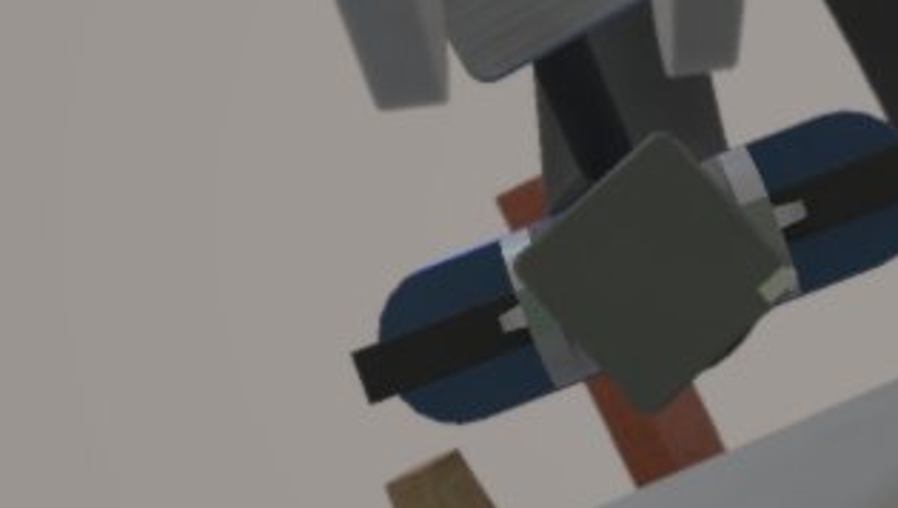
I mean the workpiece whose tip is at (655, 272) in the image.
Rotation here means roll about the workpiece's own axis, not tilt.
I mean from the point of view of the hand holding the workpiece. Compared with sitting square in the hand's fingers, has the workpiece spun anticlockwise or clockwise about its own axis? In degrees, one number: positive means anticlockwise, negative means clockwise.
-21

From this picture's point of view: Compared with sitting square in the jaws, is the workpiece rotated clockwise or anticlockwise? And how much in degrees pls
Anticlockwise, 21°

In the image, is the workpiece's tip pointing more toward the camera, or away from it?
Toward
